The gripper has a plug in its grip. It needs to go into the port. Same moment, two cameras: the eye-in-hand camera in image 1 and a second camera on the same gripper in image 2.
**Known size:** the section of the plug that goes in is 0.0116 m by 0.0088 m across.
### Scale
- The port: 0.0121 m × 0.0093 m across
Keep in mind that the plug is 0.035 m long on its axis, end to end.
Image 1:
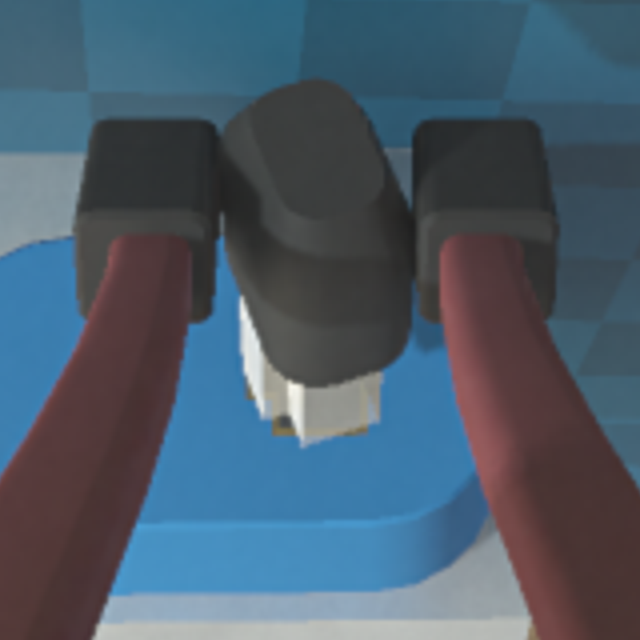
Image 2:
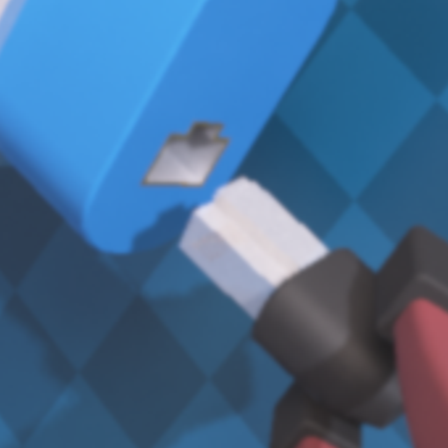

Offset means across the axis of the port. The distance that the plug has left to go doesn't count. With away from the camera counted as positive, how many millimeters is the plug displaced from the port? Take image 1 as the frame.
-5.0 mm
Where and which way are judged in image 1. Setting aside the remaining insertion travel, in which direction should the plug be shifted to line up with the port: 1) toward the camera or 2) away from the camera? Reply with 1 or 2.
2
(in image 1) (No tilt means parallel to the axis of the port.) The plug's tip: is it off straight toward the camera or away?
Toward, by 7°.
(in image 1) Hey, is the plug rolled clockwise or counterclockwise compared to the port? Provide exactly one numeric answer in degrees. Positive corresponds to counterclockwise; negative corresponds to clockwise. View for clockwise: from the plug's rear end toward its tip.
20
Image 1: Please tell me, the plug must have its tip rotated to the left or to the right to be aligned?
To the right.
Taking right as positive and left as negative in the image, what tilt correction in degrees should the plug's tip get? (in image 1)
3°
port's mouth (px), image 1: (319, 362)
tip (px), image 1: (316, 374)
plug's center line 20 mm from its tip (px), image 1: (316, 256)
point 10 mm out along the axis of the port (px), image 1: (315, 322)
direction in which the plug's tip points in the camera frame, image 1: [0.00, 0.50, 0.86]
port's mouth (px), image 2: (186, 160)
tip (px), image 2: (216, 213)
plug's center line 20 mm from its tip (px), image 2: (326, 316)
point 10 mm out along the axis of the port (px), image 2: (234, 207)
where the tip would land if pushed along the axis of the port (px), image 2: (162, 160)
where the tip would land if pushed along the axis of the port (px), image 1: (321, 416)
